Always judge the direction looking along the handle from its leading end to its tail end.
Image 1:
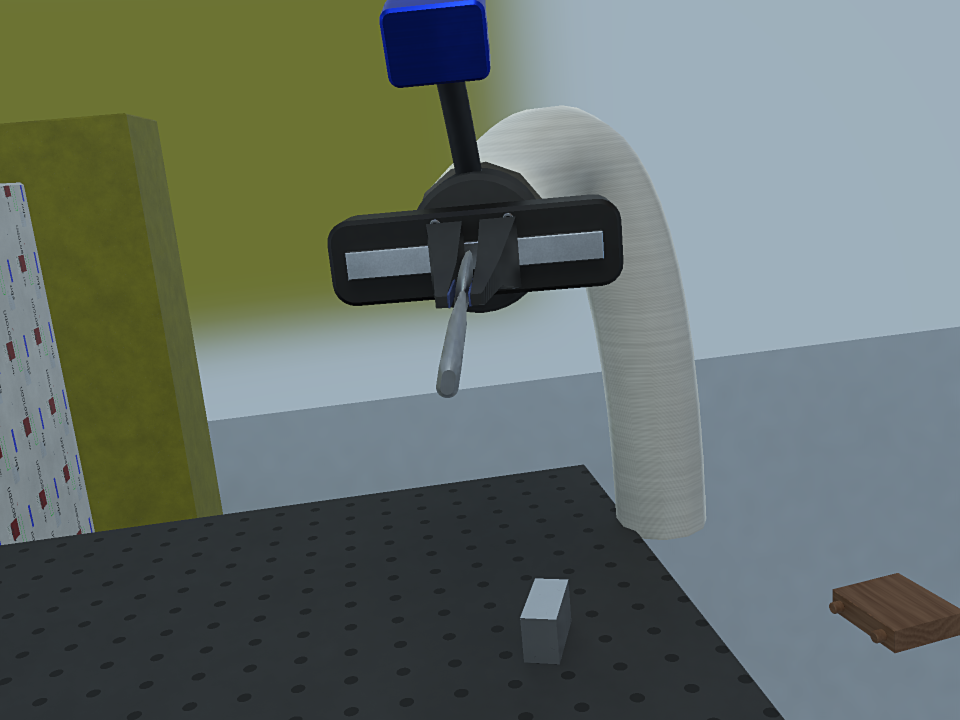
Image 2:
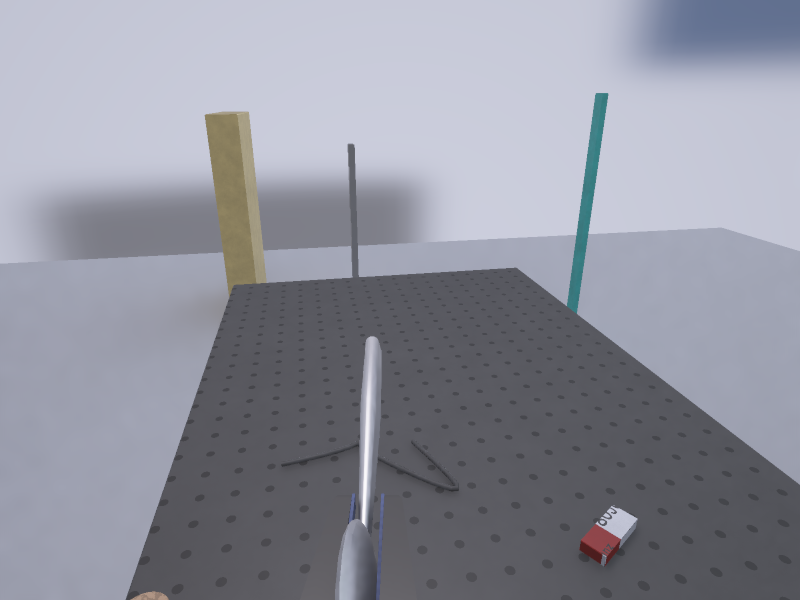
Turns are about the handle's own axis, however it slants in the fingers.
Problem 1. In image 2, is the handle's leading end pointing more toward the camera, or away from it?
away
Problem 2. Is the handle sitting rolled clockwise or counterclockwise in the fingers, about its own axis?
clockwise
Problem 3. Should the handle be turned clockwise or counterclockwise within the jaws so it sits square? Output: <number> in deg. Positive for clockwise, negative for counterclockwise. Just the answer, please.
-14
